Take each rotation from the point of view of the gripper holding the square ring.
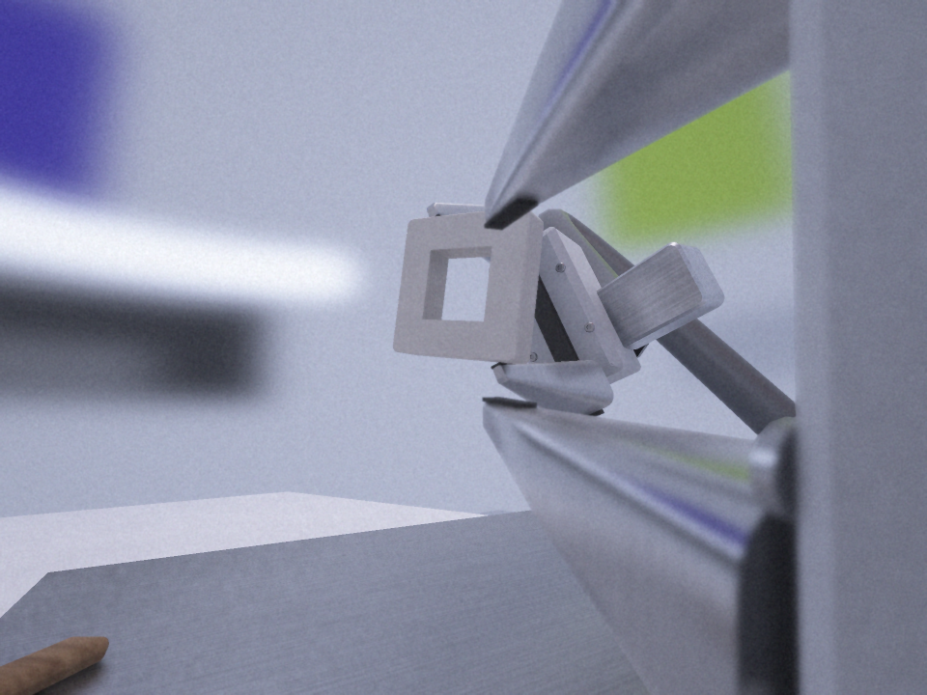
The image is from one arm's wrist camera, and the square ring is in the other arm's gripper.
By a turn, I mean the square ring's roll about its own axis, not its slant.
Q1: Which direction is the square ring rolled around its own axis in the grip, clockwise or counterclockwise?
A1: Counterclockwise
